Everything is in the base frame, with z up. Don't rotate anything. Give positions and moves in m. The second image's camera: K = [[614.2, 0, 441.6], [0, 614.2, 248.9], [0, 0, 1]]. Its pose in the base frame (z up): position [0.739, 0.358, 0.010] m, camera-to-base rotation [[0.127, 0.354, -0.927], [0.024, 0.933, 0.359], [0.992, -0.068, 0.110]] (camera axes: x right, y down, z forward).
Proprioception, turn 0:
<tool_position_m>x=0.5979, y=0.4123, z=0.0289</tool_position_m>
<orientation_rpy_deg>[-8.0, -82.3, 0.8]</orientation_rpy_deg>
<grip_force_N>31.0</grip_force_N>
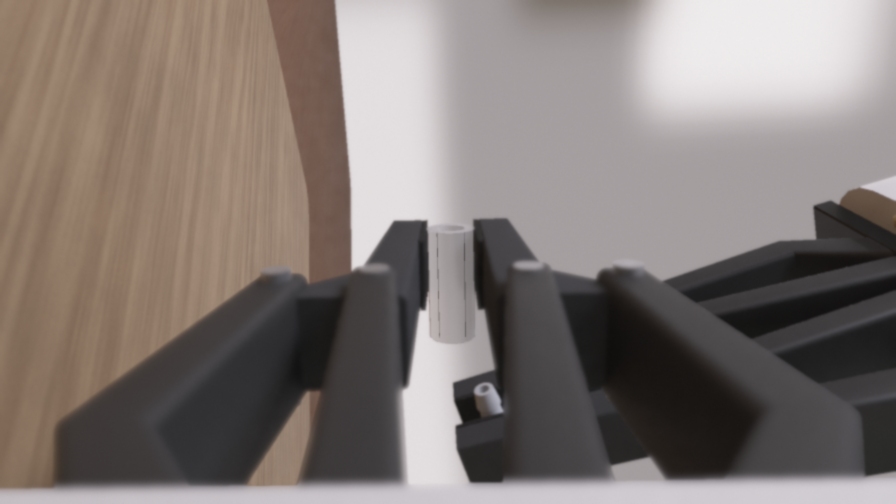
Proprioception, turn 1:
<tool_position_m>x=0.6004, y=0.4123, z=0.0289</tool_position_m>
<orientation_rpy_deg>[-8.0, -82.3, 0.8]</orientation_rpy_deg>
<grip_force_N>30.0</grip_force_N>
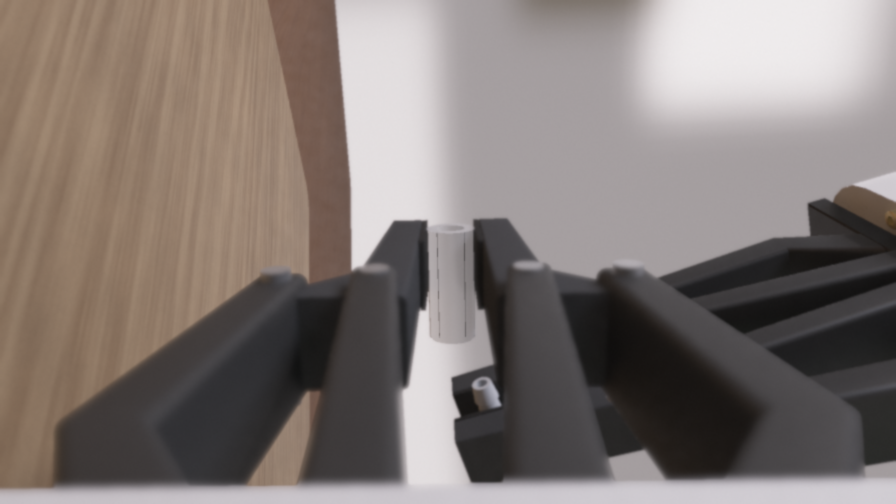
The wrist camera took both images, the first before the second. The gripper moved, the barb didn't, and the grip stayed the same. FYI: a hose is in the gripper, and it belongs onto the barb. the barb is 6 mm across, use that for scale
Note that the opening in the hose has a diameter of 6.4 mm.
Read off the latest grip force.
30.0 N
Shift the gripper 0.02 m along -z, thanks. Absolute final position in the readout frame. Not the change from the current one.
x=0.6004, y=0.4123, z=0.0089
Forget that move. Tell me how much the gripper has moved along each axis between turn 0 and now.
x=0.0025, y=0.0000, z=0.0000
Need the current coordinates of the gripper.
x=0.6004, y=0.4123, z=0.0289
